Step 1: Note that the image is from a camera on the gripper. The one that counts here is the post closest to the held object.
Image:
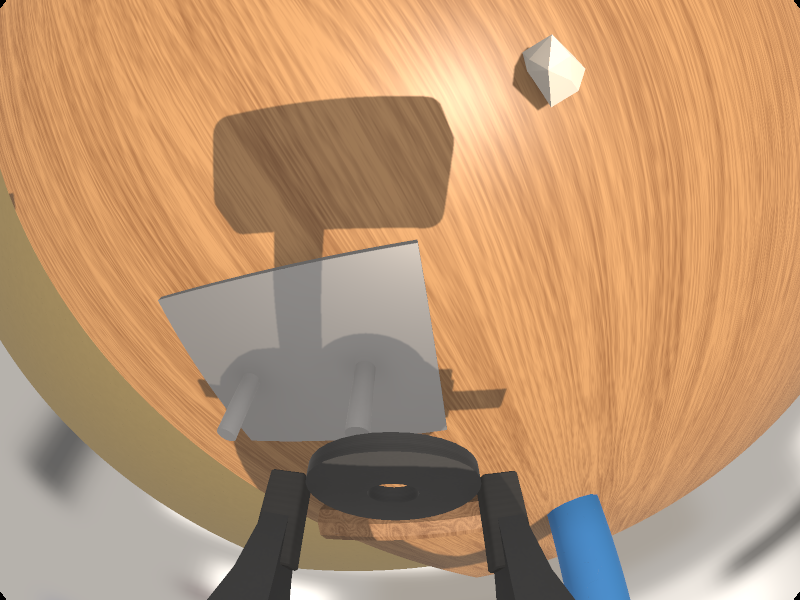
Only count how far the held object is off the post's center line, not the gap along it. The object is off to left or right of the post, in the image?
Right
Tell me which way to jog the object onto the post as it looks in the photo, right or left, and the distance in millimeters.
Left, 10.9 millimeters
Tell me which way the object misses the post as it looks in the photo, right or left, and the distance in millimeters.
Right, 10.9 millimeters
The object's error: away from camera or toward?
Toward the camera.
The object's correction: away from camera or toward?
Away from the camera.
